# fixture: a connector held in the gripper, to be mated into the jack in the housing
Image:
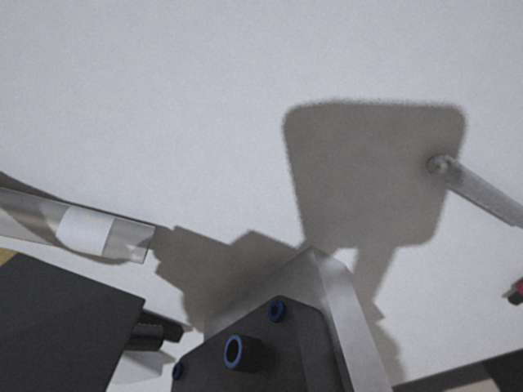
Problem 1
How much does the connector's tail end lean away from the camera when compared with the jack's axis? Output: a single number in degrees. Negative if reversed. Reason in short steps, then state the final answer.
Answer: If it were straight, the connector would be seen about 69° from end-on
It's seen about 74° from end-on
Its tail end leans 74 - 69 = 5° away from the camera, so its tip points toward the camera
Answer: 5
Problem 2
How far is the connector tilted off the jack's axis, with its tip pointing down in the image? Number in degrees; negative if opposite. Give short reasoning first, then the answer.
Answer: Tip at [162, 338]
10 mm back along its center line: [116, 336]
If it were straight, that would be at [119, 330]
The difference has a component of 6.8 px down in the image
At about 5.42 px/mm, that's 6.8 / 5.42 = 1.3 mm
Its tail end leans asin(1.3 / 10) = 7° that way, so its tip points up in the image
Answer: -7
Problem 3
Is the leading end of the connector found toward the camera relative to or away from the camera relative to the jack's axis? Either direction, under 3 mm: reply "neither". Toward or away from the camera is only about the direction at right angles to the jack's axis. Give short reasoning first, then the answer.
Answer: Tip at [162, 338], jack at [232, 350]
Gap along the axis ≈ 22.0 mm
Pushed straight in, it lands at [236, 353]
Its miss has a component of 4.4 px toward the camera
Scale that way ≈ 2.05 px/mm
Offset = 4.4 / 2.05 = 2.1 mm
Answer: neither
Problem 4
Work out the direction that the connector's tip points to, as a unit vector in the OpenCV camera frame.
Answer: [0.82, 0.30, 0.49]
